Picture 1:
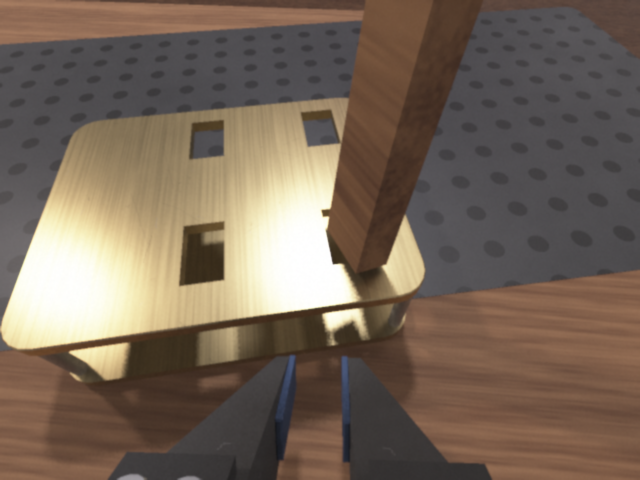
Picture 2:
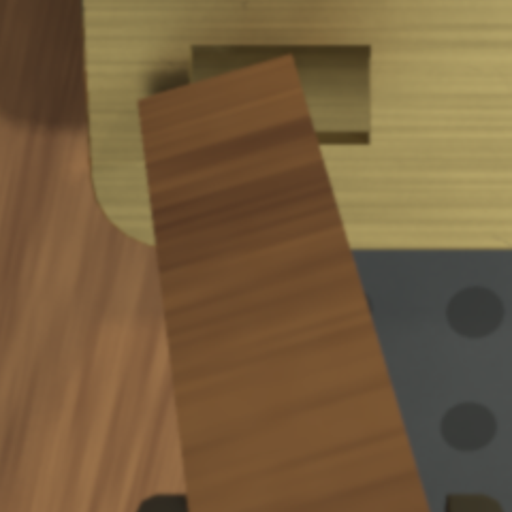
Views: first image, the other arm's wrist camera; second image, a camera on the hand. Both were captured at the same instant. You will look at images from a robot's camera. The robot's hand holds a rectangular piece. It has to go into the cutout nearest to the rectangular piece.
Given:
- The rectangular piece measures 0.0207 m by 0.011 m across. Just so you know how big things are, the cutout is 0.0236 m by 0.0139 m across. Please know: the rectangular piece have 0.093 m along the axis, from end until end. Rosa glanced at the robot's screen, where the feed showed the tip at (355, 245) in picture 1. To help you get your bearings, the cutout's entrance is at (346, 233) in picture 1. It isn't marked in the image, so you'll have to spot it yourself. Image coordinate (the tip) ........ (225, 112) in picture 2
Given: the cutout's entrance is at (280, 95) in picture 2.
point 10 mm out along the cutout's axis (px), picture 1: (347, 214)
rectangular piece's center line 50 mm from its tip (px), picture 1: (395, 90)
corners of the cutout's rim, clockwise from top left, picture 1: (320, 209), (358, 204), (374, 259), (332, 265)
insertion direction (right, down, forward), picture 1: [0.00, 0.58, 0.81]
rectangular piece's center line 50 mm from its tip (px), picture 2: (275, 341)
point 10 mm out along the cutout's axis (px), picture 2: (278, 123)
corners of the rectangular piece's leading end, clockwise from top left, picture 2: (137, 99), (291, 53), (312, 124), (161, 169)
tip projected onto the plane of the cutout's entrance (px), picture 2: (226, 106)
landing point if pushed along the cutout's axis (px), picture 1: (354, 249)

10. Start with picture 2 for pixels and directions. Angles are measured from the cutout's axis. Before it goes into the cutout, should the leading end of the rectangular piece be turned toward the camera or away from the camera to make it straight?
away

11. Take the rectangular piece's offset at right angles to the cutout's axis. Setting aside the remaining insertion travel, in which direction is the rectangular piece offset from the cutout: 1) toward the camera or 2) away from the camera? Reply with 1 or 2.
2

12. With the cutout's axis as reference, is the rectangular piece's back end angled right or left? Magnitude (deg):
right, 9 deg

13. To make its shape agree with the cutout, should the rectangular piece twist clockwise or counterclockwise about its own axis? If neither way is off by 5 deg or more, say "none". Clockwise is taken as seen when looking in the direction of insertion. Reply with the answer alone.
clockwise
